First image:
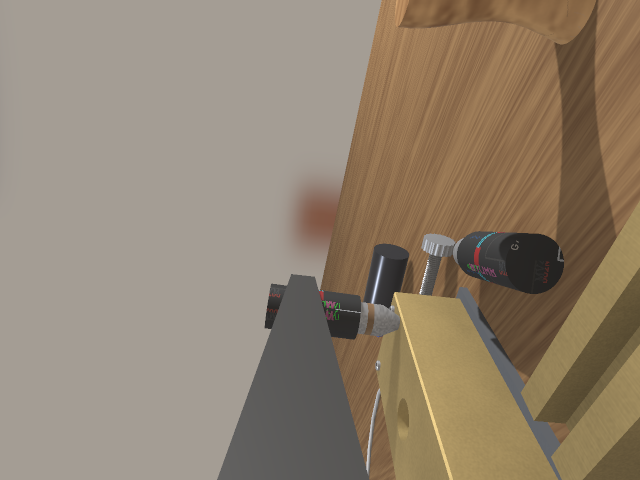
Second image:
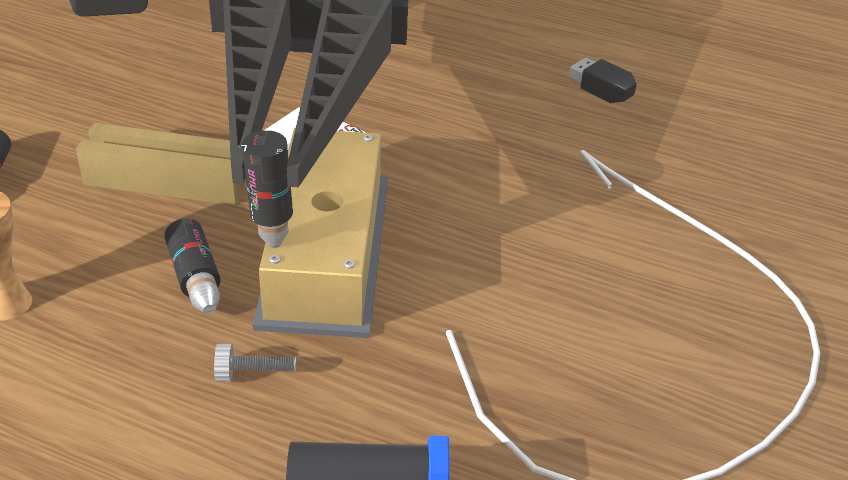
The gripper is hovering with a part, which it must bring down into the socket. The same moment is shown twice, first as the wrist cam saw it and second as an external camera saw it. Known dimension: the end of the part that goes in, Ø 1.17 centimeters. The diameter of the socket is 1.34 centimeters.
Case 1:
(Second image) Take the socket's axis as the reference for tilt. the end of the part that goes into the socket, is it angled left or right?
right

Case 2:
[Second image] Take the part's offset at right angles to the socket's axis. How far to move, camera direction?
25.9 mm away from the camera.

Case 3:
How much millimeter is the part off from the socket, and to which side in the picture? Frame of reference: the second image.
22.0 mm to the left

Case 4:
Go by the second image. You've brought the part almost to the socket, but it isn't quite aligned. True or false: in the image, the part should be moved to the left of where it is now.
False

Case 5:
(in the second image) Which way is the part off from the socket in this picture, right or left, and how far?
Left, 22.0 mm
